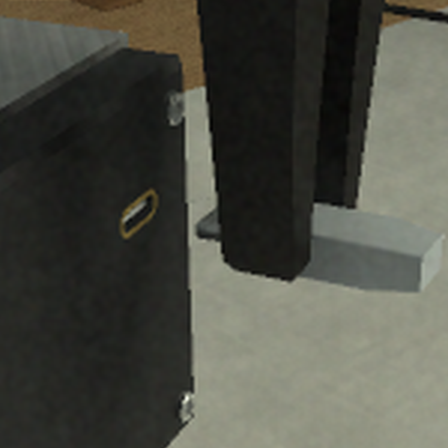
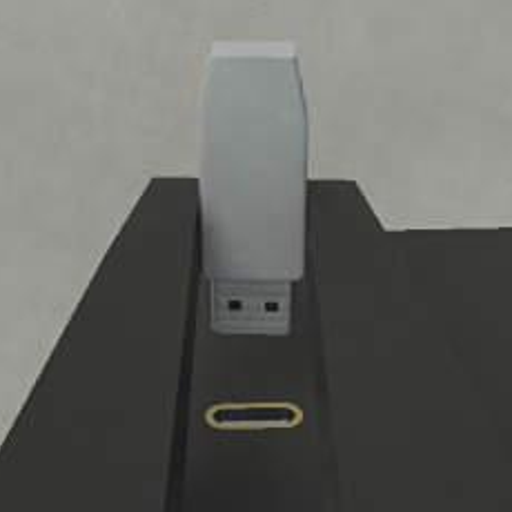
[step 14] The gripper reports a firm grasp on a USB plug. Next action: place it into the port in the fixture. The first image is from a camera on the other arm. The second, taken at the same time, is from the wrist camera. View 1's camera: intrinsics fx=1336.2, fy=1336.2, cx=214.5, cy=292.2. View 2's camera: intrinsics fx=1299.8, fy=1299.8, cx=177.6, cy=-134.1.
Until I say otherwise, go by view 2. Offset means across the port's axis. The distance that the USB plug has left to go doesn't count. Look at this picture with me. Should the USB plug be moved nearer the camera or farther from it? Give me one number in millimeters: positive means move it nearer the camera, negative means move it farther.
-1 mm

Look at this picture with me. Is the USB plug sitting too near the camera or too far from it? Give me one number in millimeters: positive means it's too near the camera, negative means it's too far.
+1 mm

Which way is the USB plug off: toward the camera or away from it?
Toward the camera, 1 mm.
